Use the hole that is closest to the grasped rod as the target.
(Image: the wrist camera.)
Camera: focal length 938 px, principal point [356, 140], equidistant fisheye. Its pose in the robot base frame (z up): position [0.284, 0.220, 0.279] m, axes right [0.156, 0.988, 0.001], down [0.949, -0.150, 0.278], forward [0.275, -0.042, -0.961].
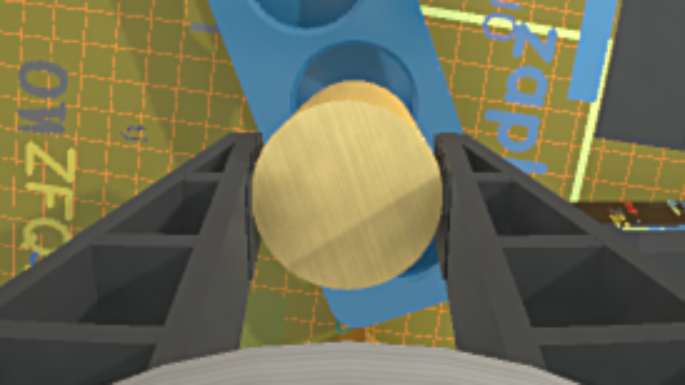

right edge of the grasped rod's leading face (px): [416, 143]
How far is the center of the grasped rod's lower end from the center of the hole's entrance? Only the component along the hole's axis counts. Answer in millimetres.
Unclear from nearly end-on: roughly 34 to 62 mm. A look from the side would settle it.
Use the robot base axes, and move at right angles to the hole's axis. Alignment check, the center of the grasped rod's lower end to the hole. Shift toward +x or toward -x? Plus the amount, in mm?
+x, 0.1 mm
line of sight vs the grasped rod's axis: 6 deg
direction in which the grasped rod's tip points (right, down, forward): [0.01, -0.10, 0.99]
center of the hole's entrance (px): [354, 103]
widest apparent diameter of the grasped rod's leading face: 125 px
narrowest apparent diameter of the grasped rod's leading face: 123 px
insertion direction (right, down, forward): [0.00, -0.28, 0.96]
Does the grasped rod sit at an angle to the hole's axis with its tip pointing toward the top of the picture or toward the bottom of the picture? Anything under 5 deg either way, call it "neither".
down
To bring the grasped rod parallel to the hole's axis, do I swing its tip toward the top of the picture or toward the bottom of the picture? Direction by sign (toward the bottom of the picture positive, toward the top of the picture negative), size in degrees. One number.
-10
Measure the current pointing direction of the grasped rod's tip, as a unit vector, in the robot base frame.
[0.18, -0.01, -0.98]
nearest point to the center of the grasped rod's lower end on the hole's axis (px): [354, 144]
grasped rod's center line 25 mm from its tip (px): [352, 155]
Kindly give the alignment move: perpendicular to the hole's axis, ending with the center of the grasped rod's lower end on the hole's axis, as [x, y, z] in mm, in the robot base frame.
[0.1, 0.0, 0.0]
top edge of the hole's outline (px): [354, 45]
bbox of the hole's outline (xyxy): [295, 45, 413, 160]
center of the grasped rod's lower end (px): [354, 143]
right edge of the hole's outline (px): [413, 103]
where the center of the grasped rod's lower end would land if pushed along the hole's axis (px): [354, 103]
